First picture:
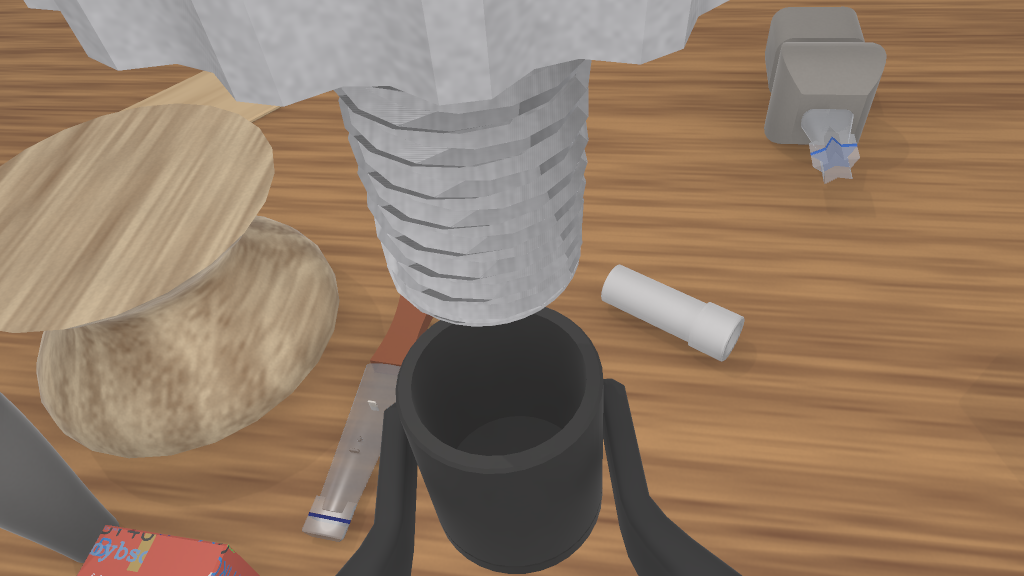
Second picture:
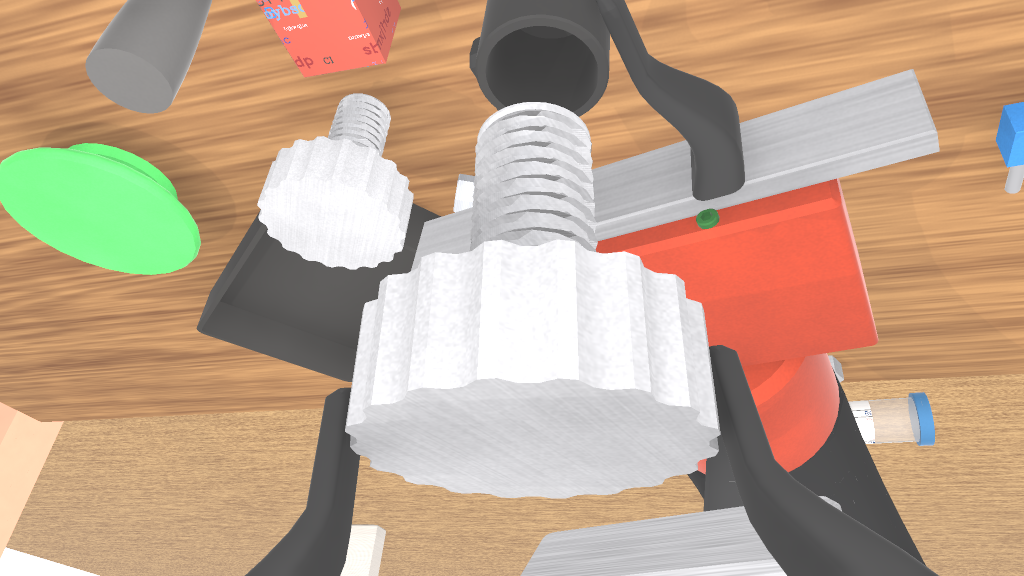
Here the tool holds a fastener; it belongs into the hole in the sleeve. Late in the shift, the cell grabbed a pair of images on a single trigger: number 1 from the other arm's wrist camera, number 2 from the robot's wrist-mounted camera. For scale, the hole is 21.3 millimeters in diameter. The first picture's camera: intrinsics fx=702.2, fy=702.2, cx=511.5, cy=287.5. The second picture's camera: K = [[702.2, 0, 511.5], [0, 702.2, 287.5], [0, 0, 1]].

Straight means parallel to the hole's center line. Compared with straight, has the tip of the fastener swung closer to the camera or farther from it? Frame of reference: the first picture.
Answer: farther
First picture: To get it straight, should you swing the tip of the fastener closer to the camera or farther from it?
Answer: closer
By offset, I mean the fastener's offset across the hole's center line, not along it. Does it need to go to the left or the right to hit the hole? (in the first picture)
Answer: left
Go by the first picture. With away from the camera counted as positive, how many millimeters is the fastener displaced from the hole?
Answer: 2 mm
